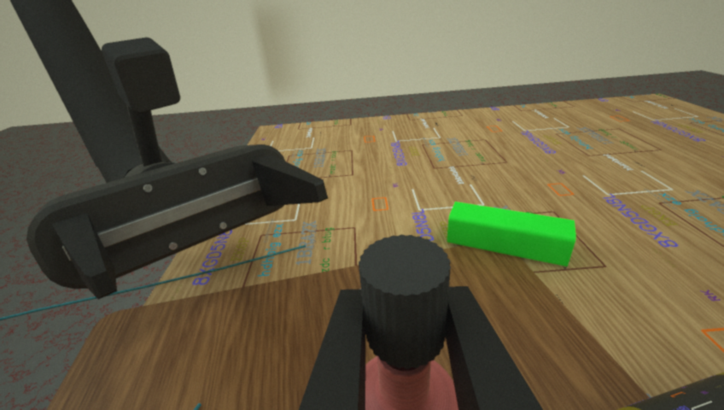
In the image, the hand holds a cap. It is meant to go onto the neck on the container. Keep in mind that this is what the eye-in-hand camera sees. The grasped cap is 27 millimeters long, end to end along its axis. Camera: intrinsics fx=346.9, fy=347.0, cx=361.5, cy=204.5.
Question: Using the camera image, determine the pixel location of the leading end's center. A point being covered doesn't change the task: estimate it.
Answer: (405, 332)
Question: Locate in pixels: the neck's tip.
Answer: (403, 350)
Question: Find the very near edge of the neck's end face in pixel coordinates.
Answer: (403, 376)
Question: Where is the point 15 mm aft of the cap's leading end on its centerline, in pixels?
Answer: (404, 295)
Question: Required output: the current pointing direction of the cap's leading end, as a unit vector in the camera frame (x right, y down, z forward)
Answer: [0.08, 0.85, 0.52]
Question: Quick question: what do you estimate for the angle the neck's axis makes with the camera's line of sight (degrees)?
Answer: 36
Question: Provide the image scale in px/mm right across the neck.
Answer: 3.4
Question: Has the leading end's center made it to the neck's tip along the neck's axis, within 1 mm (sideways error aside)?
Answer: no
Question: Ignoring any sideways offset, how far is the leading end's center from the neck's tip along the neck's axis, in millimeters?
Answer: 8 mm
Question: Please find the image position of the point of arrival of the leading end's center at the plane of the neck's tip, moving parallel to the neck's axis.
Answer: (405, 350)
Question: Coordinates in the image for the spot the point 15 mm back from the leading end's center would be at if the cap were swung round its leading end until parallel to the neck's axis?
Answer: (404, 295)
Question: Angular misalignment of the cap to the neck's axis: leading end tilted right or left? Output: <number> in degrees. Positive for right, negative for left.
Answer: 0
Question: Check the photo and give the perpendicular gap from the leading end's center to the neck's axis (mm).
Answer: 0
